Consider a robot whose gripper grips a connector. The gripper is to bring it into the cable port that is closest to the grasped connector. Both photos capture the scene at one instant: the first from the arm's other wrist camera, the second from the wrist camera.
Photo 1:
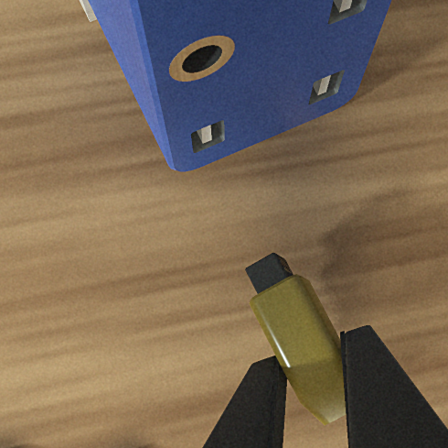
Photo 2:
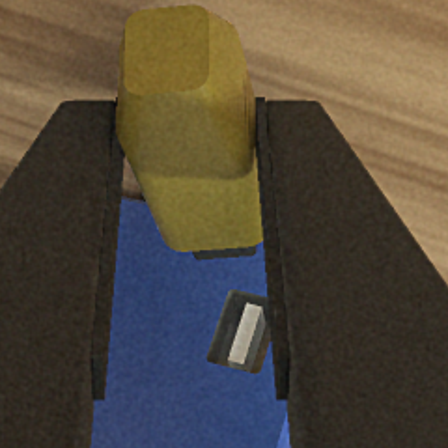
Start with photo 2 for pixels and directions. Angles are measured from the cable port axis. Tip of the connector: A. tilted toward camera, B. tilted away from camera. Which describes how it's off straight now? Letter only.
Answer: B
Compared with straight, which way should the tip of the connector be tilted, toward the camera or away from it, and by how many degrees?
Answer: Toward the camera, 1.7°
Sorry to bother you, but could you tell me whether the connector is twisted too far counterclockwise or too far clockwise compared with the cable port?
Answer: Counterclockwise
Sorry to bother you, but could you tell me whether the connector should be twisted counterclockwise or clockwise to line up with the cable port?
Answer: Clockwise
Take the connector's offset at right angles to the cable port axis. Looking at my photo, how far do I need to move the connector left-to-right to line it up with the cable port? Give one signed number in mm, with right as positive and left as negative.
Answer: -1.3 mm
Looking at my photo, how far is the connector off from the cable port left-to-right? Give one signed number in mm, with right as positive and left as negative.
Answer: +1.3 mm
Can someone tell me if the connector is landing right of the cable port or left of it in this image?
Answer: It's landing right of it.
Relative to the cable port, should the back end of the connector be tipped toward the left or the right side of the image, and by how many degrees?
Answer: Toward the right side, 2.0 degrees
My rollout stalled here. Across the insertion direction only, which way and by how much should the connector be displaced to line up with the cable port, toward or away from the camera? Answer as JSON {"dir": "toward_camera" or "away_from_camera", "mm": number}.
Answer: {"dir": "toward_camera", "mm": 0.7}
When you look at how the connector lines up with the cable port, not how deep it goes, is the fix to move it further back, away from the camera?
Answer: No
